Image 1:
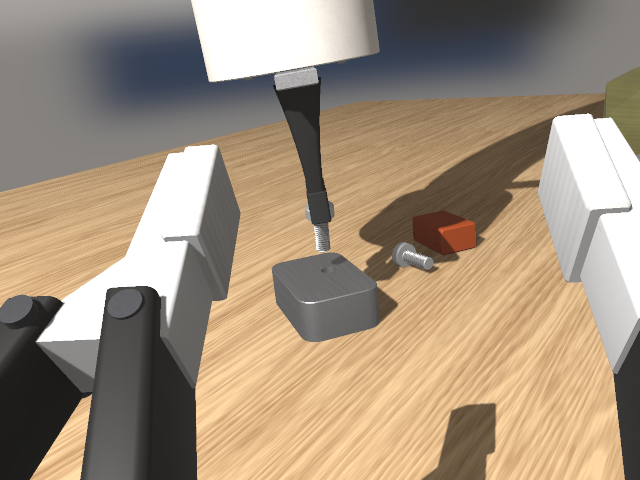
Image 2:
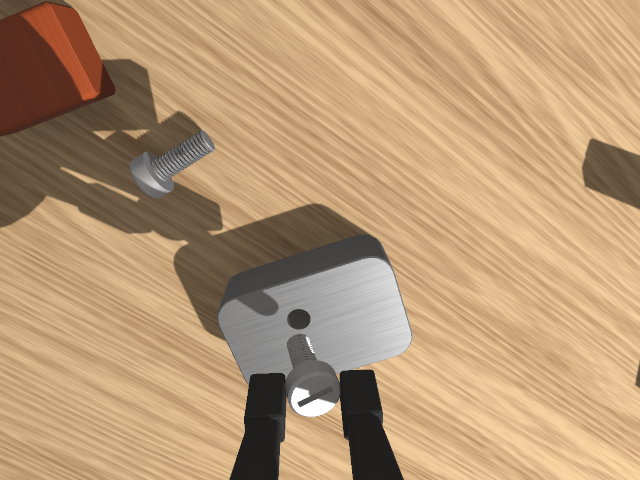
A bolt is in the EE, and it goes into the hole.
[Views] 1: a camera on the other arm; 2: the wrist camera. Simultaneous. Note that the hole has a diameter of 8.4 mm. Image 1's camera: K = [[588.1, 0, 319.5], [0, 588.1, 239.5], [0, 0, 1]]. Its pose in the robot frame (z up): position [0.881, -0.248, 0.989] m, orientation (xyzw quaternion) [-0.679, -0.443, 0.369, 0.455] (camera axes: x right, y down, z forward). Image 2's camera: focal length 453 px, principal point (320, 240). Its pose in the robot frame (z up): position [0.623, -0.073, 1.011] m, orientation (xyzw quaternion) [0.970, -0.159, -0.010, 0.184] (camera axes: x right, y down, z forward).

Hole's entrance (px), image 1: (328, 269)
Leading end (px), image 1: (323, 249)
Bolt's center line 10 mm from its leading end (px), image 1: (321, 232)
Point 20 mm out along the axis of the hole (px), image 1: (325, 235)
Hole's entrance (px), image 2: (298, 319)
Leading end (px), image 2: (298, 343)
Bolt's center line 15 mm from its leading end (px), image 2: (307, 371)
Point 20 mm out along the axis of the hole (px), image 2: (298, 352)
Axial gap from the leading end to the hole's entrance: 12 mm
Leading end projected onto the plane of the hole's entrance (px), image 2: (298, 323)
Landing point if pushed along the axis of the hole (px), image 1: (325, 270)
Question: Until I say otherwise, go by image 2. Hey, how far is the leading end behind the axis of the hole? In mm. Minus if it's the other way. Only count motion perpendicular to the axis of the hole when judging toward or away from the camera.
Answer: 2
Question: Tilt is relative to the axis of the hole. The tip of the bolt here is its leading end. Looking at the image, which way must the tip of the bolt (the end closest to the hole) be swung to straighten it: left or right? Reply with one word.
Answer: right
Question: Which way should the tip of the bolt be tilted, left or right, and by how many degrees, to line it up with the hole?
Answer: Right, 10.6 degrees
